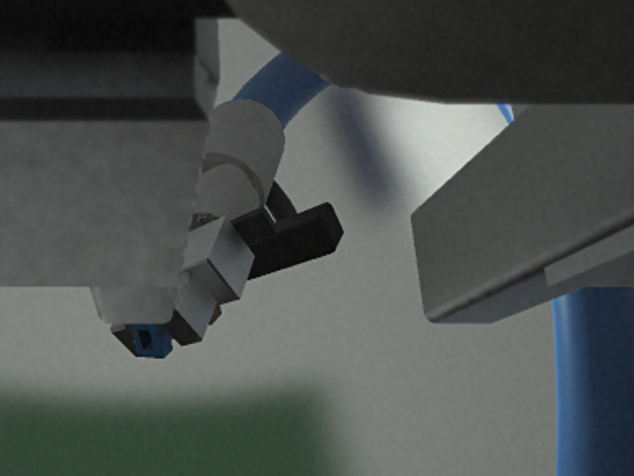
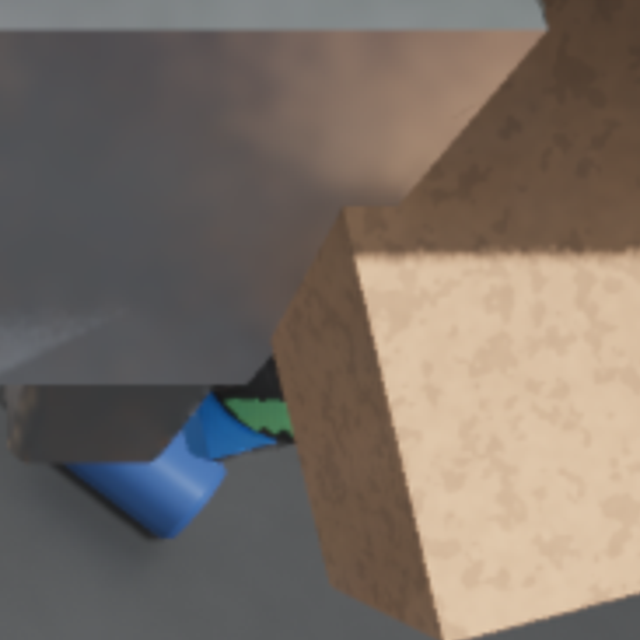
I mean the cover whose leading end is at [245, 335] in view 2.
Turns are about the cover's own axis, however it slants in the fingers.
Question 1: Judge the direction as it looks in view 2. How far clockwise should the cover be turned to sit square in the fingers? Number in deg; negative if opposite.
+16
